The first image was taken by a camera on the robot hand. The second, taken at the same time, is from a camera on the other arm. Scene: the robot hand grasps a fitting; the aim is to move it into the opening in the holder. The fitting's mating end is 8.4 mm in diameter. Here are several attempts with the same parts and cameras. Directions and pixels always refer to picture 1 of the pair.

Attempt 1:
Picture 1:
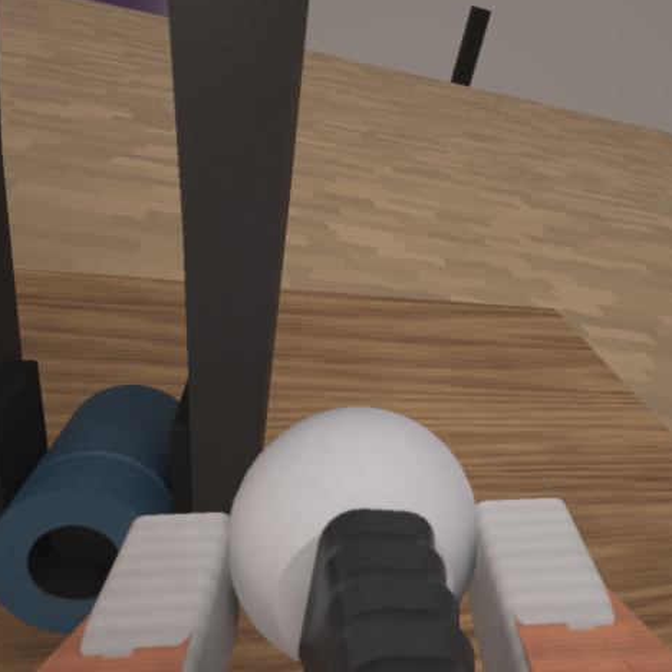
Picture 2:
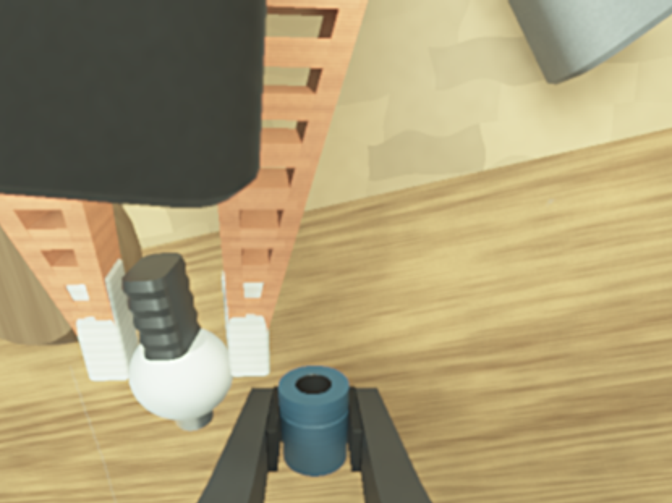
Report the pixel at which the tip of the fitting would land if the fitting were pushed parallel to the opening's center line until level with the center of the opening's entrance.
(341, 449)

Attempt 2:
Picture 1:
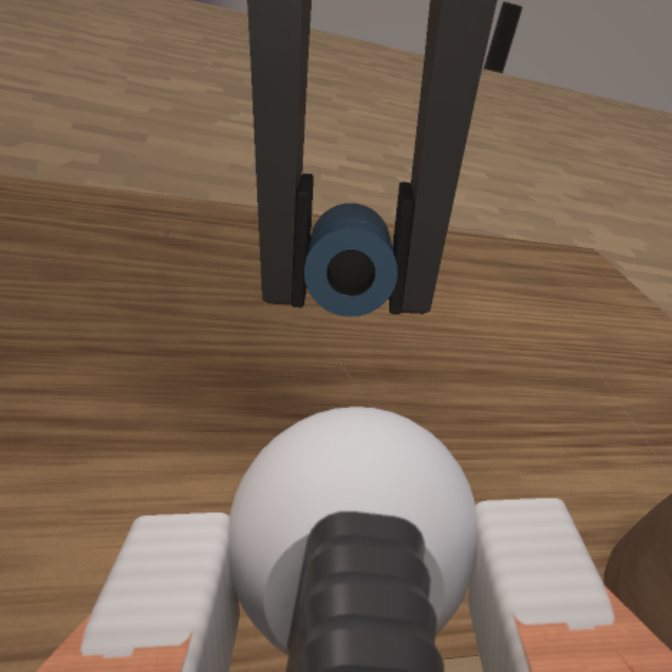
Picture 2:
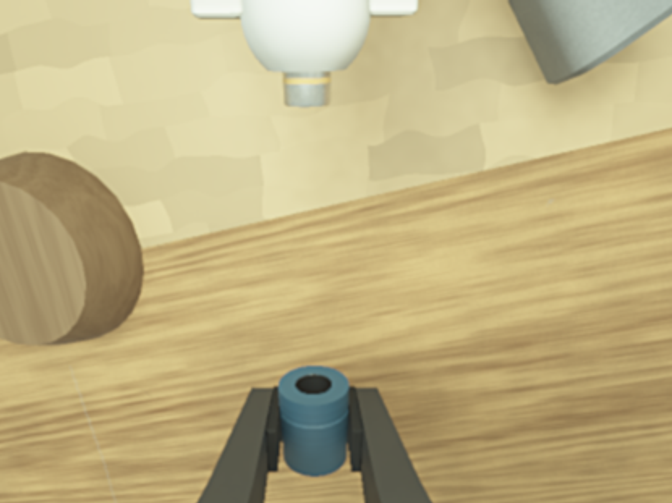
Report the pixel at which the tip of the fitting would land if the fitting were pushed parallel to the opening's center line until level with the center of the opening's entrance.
(351, 273)

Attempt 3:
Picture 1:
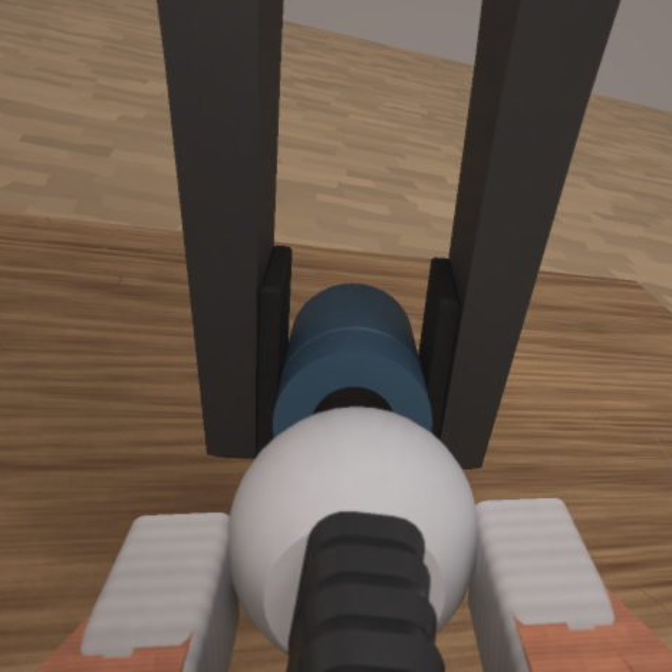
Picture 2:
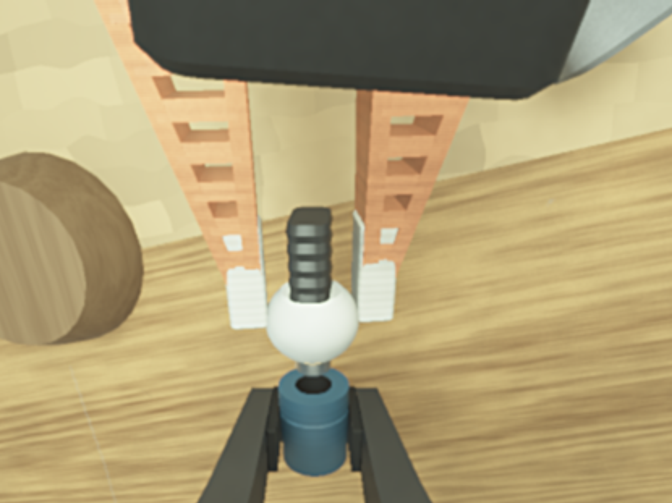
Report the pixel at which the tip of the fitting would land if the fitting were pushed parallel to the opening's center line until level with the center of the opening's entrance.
(352, 425)

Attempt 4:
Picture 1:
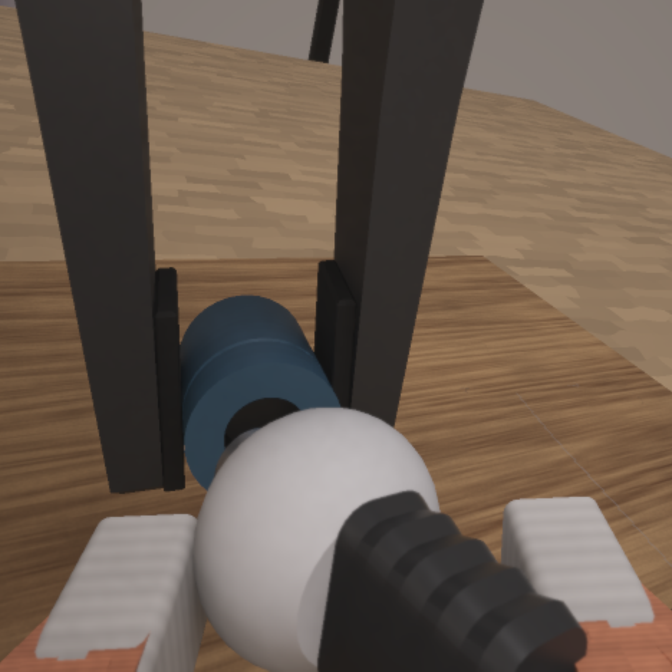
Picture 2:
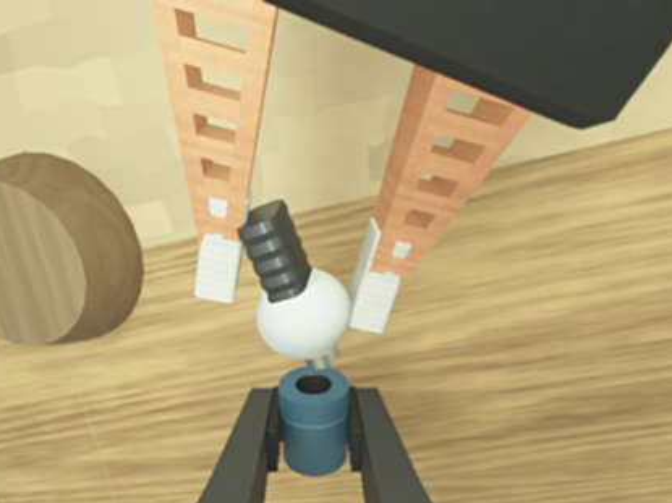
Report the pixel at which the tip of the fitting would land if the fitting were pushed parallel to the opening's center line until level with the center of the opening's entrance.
(243, 425)

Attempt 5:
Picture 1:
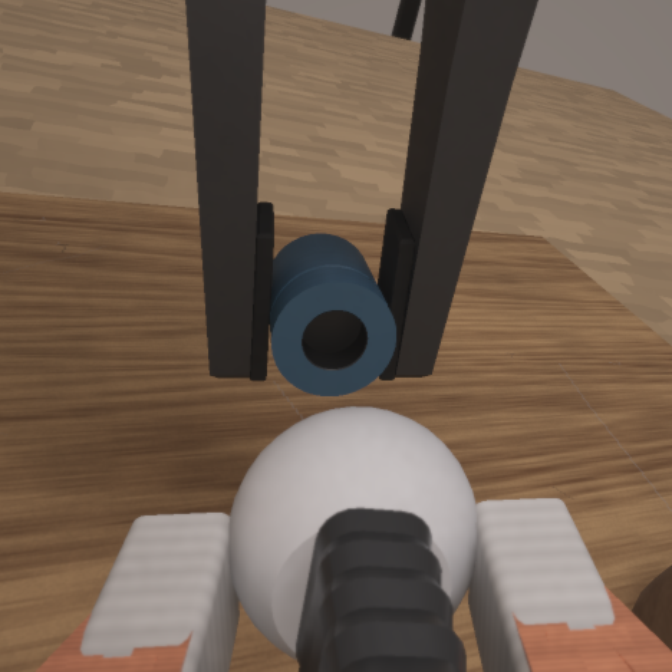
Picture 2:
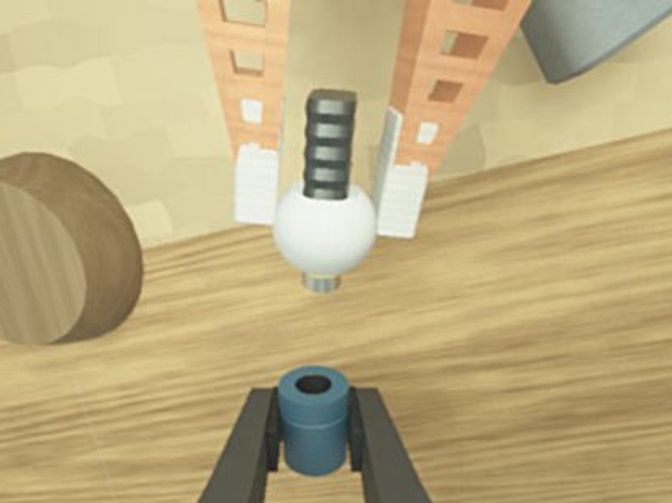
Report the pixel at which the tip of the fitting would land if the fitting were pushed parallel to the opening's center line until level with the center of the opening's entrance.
(320, 342)
